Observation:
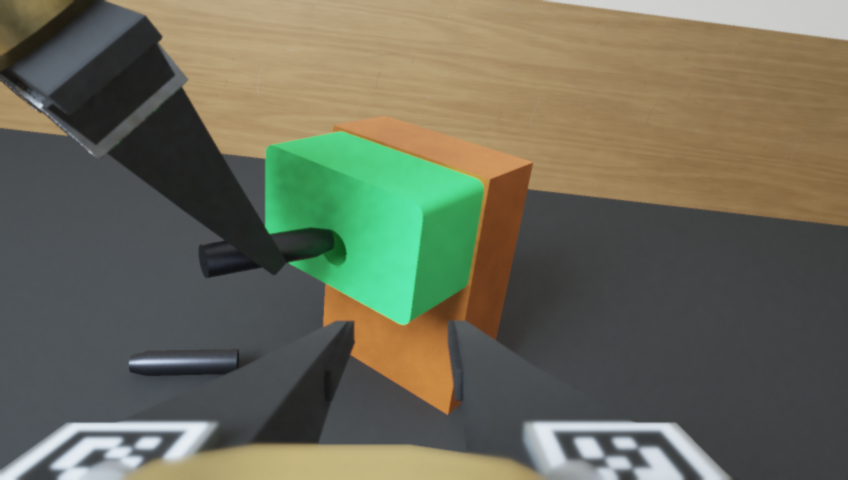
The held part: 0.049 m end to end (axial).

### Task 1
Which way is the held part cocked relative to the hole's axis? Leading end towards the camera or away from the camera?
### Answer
towards

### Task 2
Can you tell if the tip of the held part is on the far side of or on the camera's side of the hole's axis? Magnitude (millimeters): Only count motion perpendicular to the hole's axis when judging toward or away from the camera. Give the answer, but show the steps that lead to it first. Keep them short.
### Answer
Leading end at x=329, y=239, hole at x=332, y=248
Gap along the axis ≈ 2.0 mm
Pushed straight in, it lands at x=333, y=238
Its miss has a component of 5.0 px towards the camera
Scale that way ≈ 1.62 px/mm
Offset = 5.0 / 1.62 = 3.1 mm
Answer: 3.1 mm to the camera's side

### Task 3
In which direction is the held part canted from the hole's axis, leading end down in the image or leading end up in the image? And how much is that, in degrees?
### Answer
11 degrees down
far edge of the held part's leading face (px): x=325, y=241
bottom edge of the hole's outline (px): x=339, y=265
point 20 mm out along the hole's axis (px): x=293, y=264
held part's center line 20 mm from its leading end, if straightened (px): x=290, y=254
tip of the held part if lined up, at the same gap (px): x=328, y=250
